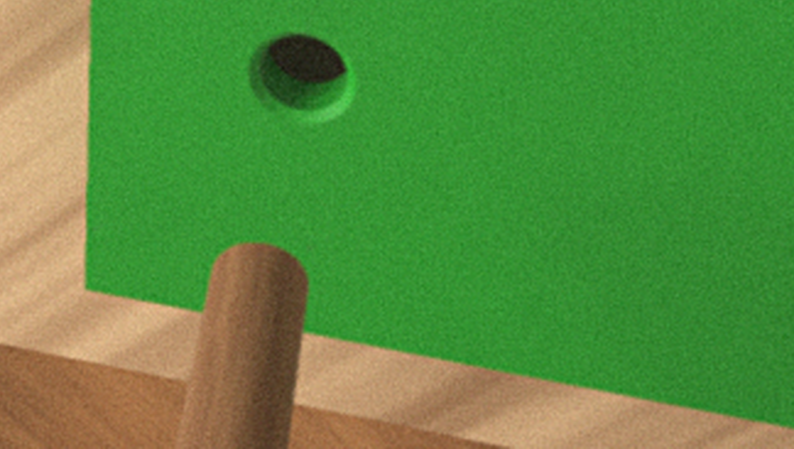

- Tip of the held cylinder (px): [260, 281]
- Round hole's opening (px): [301, 78]
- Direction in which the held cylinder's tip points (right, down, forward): [0.16, -0.45, 0.88]
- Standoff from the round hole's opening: 20 mm
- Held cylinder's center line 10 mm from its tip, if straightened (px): [228, 395]
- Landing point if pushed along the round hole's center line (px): [308, 103]
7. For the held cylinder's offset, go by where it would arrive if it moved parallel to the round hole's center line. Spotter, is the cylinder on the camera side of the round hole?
No
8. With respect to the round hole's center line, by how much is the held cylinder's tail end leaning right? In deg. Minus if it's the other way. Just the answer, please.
4
